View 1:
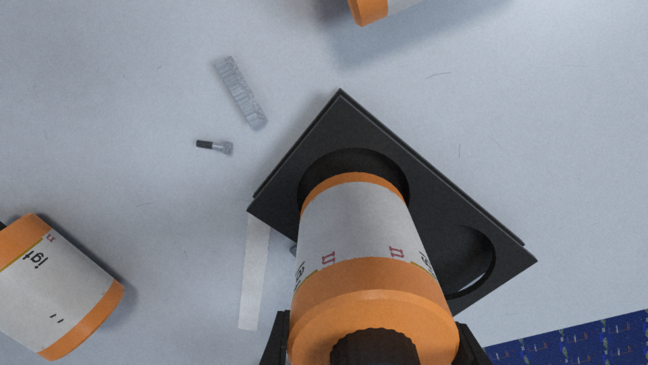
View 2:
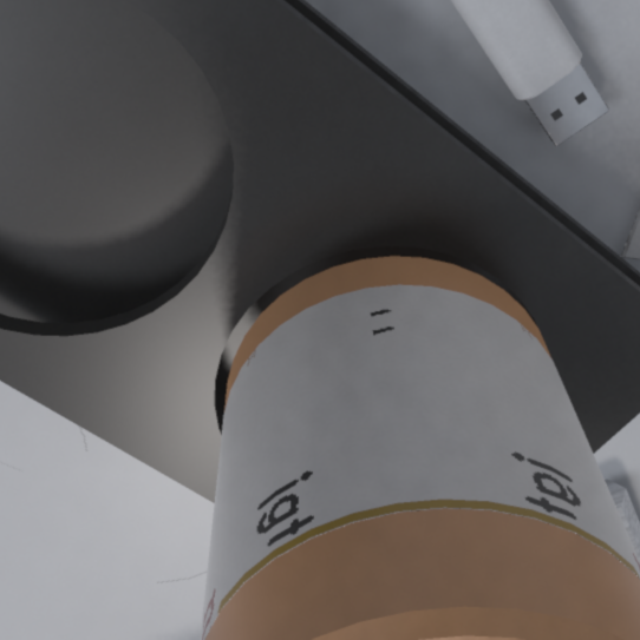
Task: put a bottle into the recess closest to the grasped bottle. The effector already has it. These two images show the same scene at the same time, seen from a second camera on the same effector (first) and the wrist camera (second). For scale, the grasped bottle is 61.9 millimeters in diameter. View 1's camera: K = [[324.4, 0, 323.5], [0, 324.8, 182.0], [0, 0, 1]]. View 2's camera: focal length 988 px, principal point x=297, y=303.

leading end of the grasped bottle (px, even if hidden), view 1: x=353, y=217
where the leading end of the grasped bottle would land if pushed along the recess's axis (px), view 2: x=383, y=370
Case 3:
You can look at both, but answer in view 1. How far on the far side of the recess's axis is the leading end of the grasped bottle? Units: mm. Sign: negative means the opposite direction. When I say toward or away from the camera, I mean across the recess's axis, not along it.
6.4
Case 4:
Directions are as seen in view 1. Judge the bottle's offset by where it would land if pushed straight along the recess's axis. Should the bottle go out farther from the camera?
No
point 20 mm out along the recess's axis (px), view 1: x=354, y=219
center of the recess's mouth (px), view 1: x=352, y=199
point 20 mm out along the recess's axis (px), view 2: x=394, y=458
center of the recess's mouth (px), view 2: x=382, y=397
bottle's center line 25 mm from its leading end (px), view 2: x=401, y=479
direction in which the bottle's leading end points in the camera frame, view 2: [0.00, -0.48, 0.88]
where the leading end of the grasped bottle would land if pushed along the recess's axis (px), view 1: x=352, y=208
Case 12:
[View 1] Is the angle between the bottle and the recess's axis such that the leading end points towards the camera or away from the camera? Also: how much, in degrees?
0°
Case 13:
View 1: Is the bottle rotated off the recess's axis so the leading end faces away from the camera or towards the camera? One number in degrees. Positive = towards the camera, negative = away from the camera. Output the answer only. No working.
0
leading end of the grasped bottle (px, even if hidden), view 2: x=388, y=396
